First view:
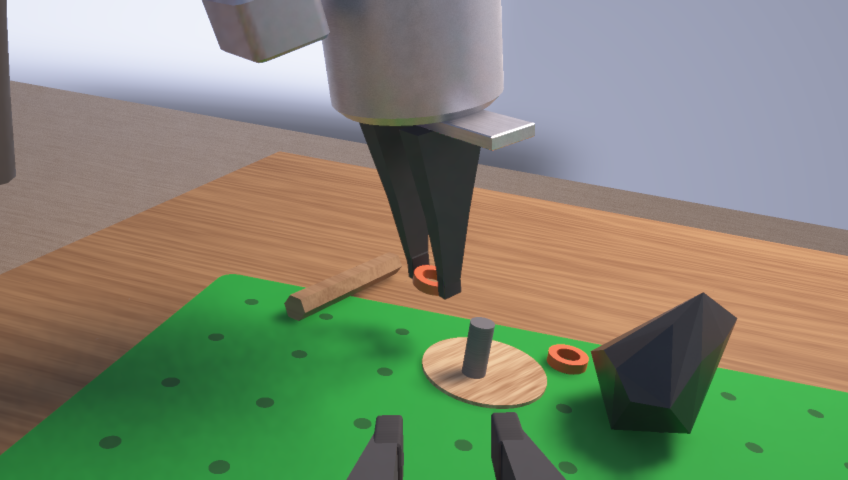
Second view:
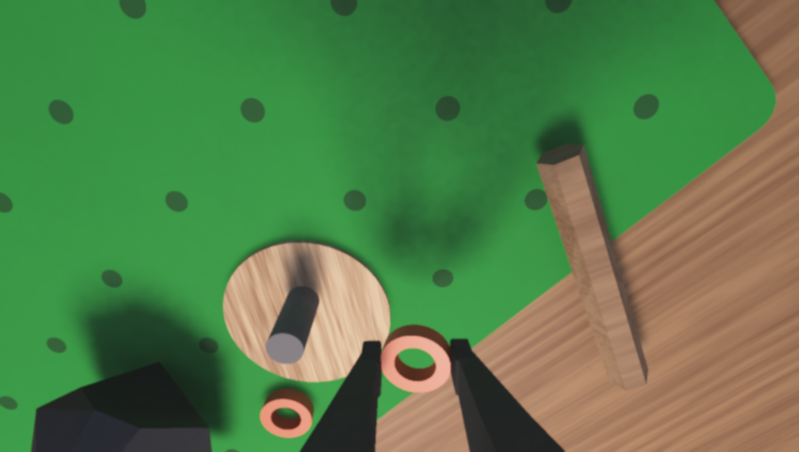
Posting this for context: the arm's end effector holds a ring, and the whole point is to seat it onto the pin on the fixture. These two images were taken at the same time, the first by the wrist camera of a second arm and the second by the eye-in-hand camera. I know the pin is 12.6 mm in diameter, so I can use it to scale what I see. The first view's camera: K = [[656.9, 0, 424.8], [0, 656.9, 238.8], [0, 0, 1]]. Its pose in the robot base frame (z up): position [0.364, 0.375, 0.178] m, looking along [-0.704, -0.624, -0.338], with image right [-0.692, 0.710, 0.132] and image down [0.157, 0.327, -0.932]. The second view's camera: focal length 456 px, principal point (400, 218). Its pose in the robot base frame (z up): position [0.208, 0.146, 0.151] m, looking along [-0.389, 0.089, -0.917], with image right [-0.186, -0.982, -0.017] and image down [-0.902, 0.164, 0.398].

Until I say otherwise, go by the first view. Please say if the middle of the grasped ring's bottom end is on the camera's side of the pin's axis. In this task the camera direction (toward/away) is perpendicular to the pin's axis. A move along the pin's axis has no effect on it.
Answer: no
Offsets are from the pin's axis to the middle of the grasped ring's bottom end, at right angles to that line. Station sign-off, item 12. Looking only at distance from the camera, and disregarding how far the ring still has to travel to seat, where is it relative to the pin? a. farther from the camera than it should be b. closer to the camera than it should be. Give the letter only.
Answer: a
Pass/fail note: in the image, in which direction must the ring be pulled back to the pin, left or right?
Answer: Right
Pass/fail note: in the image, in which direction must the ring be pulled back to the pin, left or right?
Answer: Right
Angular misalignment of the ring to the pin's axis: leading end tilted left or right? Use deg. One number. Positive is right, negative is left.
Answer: -5
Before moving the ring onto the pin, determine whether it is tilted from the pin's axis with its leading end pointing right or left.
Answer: left
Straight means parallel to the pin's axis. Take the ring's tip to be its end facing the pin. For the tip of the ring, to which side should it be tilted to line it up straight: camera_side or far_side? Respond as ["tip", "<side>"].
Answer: ["tip", "camera_side"]
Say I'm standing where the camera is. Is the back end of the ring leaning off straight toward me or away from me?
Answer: Toward
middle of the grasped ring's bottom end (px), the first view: (431, 285)
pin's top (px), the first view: (482, 322)
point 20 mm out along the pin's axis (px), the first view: (489, 286)
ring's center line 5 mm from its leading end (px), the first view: (433, 277)
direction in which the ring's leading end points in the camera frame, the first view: [-0.21, 0.88, 0.44]
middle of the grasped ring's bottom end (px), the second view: (417, 352)
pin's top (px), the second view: (284, 349)
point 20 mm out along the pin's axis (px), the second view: (267, 394)
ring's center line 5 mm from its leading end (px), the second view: (415, 362)
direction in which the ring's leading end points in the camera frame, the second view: [0.15, -0.39, 0.91]
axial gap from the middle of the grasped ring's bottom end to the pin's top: 1.6 mm
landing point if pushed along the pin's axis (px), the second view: (417, 348)
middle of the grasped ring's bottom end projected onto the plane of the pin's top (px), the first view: (431, 287)
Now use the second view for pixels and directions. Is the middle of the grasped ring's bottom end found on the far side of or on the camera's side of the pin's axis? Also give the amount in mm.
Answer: camera's side, 8.7 mm
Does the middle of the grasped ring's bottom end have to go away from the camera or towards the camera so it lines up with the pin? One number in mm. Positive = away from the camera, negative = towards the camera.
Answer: 8.7
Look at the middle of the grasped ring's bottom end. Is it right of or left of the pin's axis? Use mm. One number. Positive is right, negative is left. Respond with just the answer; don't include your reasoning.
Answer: 42.8
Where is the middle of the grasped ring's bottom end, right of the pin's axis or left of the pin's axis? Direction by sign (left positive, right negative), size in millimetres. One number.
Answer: -42.8
